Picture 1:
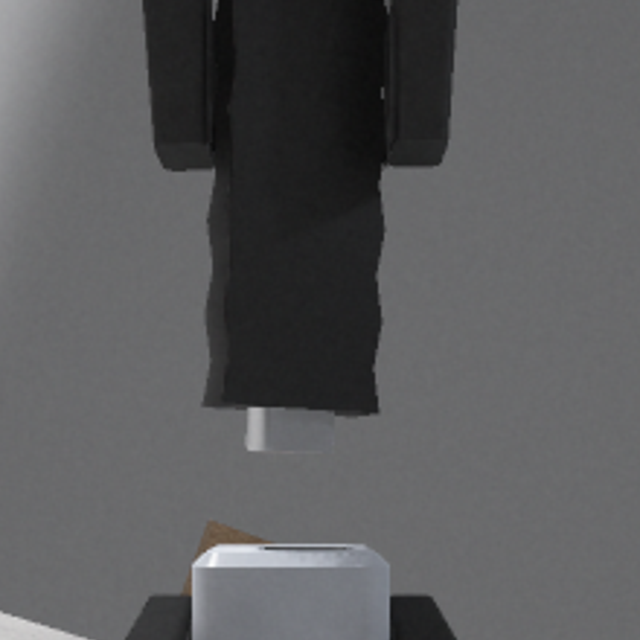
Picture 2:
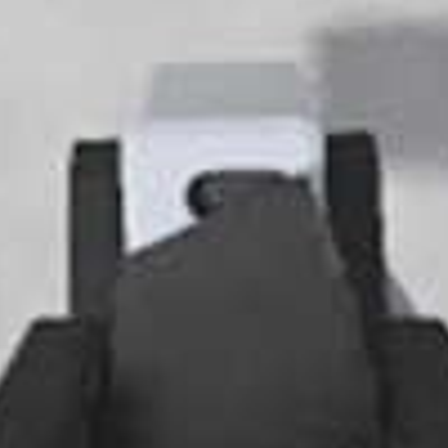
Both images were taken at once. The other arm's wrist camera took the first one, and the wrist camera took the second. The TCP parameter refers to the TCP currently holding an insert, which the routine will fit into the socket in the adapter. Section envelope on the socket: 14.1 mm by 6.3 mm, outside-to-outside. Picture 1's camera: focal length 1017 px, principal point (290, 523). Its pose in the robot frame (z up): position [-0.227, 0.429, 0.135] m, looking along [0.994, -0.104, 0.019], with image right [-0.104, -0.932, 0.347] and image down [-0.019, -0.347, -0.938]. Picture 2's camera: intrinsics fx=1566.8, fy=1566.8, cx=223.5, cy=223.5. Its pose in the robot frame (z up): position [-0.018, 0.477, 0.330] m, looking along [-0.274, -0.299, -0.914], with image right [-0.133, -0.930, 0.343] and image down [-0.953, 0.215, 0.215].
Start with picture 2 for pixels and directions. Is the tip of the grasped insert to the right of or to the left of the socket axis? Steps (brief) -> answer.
Tip at (223, 232), socket at (240, 196)
Gap along the axis ≈ 14.5 mm
Pushed straight in, it lands at (223, 202)
Its miss has a component of 17.2 px to the left
Scale that way ≈ 7.35 px/mm
Offset = 17.2 / 7.35 = 2.3 mm
Answer: Left
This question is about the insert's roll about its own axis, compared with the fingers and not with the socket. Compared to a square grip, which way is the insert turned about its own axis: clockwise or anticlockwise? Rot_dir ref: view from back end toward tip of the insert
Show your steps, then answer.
Across its tip, its midline runs from (177, 253) to (269, 210)
Square in the fingers, that would run from (172, 232) to (274, 231)
So it's rolled about 25° anticlockwise
Answer: Anticlockwise
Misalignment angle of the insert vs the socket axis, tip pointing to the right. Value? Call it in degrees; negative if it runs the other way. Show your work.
Tip at (223, 232)
50 mm back along its center line: (237, 378)
If it were straight, that would be at (222, 377)
The difference has a component of 14.9 px to the right
At about 10.35 px/mm, that's 14.9 / 10.35 = 1.4 mm
Its back end leans asin(1.4 / 50) = 2° that way, so its tip points to the left
Answer: -2
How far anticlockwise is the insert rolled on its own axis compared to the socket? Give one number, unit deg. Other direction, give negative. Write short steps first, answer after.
Across its tip, its midline runs from (177, 253) to (269, 210)
Matched to the socket, that would run from (172, 233) to (274, 230)
So it's rolled about 24° anticlockwise
Answer: 24
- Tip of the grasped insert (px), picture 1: (290, 452)
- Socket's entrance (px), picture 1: (305, 548)
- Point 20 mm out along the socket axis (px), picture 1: (305, 416)
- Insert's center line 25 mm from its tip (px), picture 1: (295, 286)
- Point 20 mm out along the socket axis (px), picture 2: (242, 238)
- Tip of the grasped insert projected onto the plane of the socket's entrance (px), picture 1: (290, 548)
